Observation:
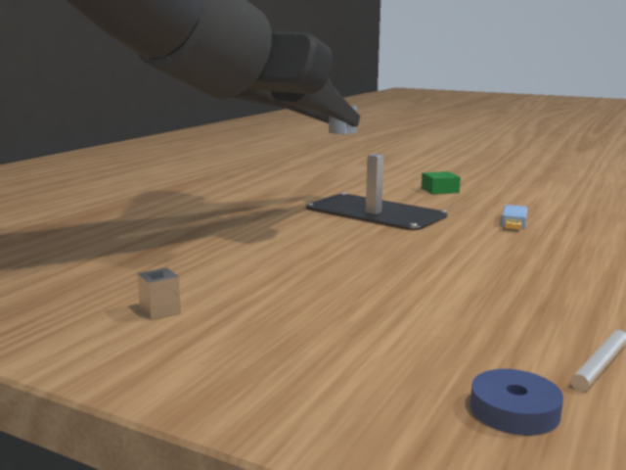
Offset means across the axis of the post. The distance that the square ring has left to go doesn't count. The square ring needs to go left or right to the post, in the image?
Right
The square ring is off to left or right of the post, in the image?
Left
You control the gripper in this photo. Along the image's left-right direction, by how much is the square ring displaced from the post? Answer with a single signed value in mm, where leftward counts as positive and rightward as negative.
+27 mm
